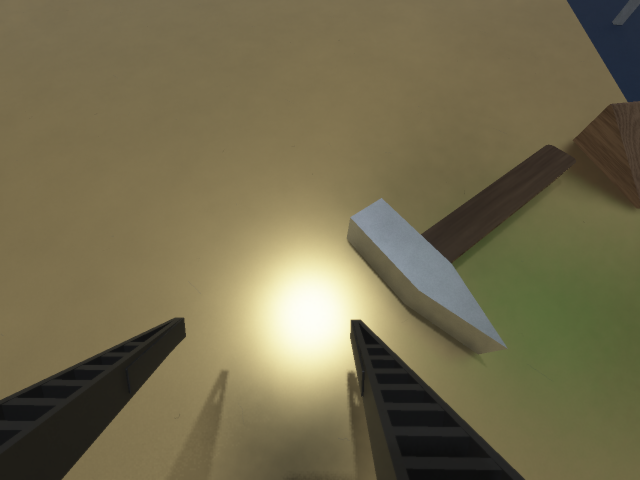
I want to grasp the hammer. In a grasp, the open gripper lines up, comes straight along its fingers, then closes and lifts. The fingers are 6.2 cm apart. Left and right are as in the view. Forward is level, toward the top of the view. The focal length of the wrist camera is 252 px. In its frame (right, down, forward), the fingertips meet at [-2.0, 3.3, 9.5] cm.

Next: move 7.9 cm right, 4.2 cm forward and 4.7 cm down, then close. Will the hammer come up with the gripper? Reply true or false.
true

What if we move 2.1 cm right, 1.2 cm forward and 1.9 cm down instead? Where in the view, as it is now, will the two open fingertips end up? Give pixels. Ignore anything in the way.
[257, 307] and [390, 308]

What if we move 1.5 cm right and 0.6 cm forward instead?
[228, 310] and [388, 312]
